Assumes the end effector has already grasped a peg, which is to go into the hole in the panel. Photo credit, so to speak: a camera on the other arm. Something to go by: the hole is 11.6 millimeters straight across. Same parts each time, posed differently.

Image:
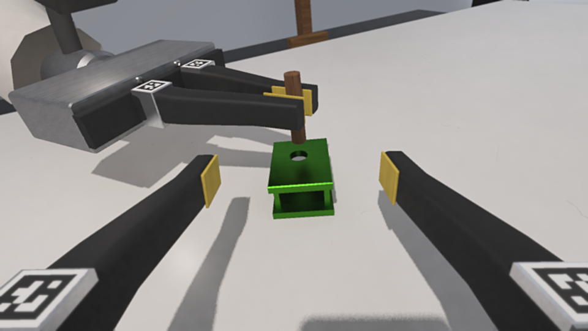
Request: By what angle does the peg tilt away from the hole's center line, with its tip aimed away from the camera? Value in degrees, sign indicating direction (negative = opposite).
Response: 0.0

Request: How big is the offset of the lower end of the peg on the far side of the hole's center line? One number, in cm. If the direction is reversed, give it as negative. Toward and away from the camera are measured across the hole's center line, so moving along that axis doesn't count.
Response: 0.08

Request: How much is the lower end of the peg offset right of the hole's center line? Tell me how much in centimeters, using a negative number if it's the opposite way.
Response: 0.14

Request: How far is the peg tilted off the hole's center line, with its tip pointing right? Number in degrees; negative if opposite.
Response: 0.0
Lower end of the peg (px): (299, 140)
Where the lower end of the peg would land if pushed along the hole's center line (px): (300, 154)

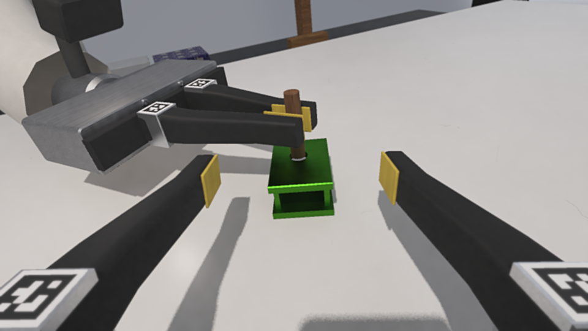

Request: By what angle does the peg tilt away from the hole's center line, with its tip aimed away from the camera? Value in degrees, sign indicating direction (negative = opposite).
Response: 0.0

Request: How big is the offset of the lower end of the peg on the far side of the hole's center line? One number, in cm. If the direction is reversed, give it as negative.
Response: 0.00

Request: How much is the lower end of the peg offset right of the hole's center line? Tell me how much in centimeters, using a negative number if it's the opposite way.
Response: 0.00

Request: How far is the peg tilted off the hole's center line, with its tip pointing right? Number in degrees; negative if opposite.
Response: 0.0
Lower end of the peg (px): (298, 155)
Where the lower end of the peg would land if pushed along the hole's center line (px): (298, 155)

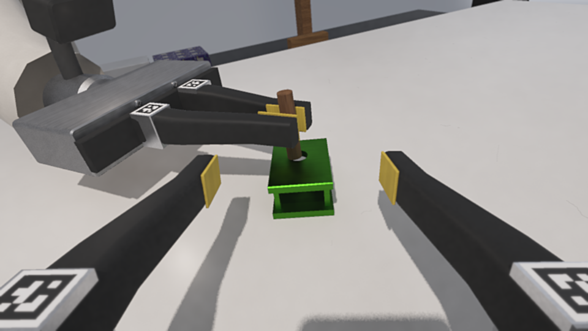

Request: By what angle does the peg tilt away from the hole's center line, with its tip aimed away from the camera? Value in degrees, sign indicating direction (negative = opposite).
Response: -1.7

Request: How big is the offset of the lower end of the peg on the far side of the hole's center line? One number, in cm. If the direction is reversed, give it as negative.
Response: -0.09

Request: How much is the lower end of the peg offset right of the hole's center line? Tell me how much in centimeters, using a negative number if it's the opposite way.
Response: -0.24

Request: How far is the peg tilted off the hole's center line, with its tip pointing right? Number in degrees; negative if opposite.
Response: 1.8
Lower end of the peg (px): (294, 156)
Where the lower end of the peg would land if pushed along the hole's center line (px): (294, 156)

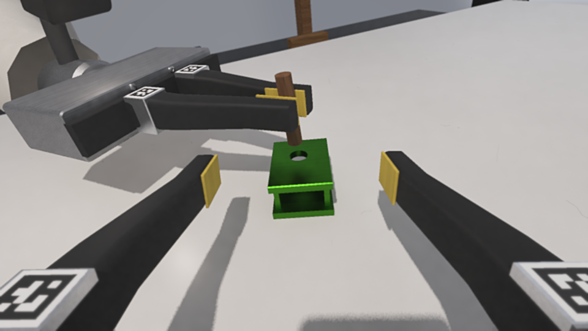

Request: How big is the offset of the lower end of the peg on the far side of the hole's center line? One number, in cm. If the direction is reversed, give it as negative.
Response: -0.27

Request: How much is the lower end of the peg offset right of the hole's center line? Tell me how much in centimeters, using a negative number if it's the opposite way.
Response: -0.11

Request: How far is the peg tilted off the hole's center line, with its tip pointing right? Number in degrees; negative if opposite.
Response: 3.1
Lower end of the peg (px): (295, 142)
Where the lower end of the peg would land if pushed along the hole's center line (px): (297, 157)

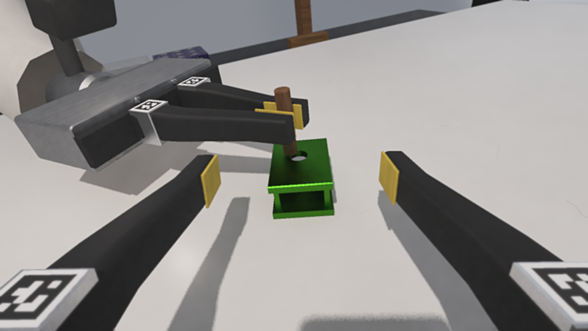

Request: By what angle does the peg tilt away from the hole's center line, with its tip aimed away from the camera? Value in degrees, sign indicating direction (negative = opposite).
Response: 2.3

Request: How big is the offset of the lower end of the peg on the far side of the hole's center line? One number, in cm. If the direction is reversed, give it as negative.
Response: 0.25

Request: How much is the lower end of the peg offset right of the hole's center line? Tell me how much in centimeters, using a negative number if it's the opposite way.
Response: -0.46

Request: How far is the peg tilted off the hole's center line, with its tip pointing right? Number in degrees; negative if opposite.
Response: 0.4
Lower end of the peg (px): (290, 151)
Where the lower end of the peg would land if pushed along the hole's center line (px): (290, 154)

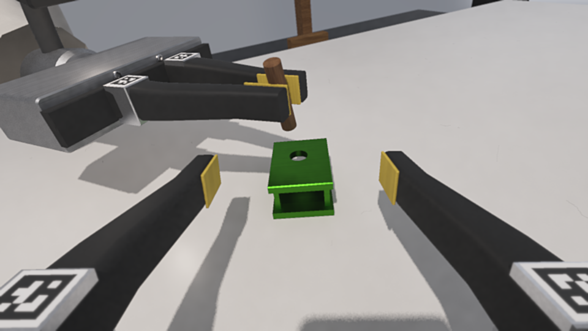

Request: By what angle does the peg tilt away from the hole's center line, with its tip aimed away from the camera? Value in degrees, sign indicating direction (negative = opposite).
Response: 14.2

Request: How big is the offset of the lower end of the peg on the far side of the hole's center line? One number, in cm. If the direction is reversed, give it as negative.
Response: -0.23

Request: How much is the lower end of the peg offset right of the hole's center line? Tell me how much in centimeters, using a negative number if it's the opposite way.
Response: -0.34

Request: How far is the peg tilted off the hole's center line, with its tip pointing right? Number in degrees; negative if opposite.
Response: 6.0
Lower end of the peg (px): (289, 126)
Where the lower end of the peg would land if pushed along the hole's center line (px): (293, 158)

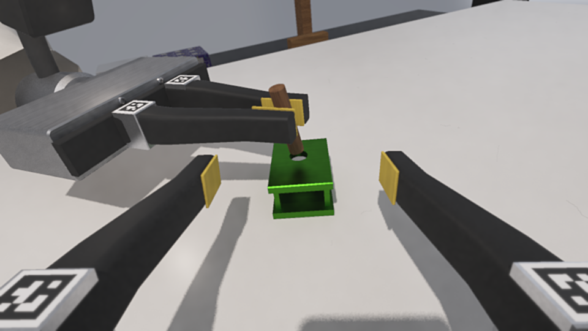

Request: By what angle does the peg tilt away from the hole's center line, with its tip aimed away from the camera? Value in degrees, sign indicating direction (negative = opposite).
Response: 5.1

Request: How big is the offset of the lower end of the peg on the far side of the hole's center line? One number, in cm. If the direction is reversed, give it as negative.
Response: -0.48

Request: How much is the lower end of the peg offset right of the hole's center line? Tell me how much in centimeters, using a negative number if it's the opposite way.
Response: -0.07

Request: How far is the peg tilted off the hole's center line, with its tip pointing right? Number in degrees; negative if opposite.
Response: 9.0
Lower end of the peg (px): (296, 149)
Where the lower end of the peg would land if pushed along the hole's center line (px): (297, 159)

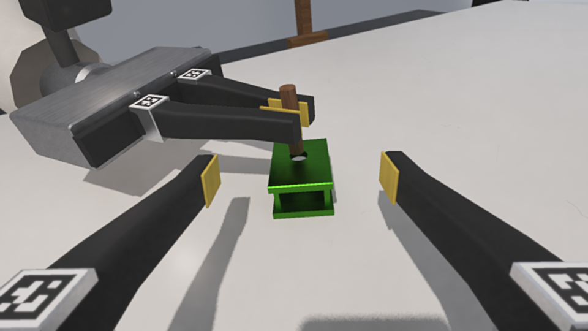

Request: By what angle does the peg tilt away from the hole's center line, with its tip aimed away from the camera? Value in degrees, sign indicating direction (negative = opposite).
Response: 2.9

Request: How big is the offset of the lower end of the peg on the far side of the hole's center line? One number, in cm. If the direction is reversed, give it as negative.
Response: -0.14

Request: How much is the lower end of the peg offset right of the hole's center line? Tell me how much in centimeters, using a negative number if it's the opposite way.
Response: -0.08

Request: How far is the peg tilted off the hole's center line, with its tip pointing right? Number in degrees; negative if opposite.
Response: 1.4
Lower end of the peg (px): (296, 150)
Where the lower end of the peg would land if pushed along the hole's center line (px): (297, 156)
